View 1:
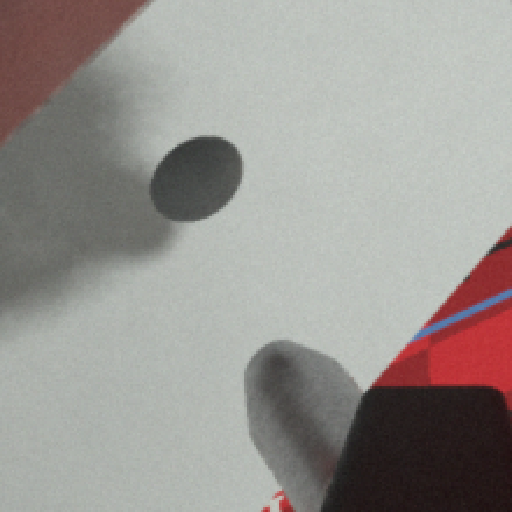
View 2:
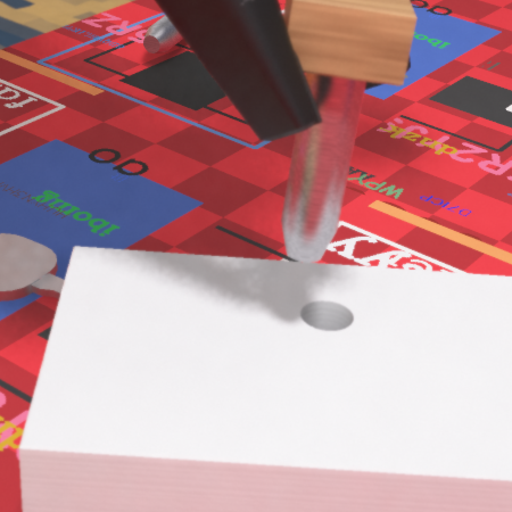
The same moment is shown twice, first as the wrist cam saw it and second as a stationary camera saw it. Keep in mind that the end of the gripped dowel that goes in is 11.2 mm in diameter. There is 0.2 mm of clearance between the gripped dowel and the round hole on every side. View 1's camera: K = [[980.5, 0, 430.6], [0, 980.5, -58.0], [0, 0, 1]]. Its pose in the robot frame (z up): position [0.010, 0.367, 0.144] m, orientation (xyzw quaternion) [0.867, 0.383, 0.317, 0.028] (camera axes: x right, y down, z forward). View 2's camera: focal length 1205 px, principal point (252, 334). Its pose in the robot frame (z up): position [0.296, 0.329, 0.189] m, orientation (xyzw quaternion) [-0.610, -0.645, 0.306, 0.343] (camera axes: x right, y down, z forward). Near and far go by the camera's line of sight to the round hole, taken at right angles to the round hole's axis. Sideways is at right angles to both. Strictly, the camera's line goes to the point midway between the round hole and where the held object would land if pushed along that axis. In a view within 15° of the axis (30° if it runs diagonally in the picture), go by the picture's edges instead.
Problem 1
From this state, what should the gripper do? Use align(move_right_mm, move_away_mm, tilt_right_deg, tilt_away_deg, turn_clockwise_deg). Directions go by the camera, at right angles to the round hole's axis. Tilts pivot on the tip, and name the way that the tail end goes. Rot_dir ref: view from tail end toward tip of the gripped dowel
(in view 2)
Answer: align(6.3, 10.6, -4, -6, 0)
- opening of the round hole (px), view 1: (198, 179)
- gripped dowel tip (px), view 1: (274, 370)
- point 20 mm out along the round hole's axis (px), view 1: (262, 272)
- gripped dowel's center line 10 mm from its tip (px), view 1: (313, 424)
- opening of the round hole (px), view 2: (327, 315)
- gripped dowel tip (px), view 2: (303, 254)
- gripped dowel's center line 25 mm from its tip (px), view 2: (325, 135)
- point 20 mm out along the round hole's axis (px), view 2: (337, 235)
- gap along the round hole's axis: 21 mm
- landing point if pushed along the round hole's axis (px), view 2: (294, 340)
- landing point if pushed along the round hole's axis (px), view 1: (207, 263)
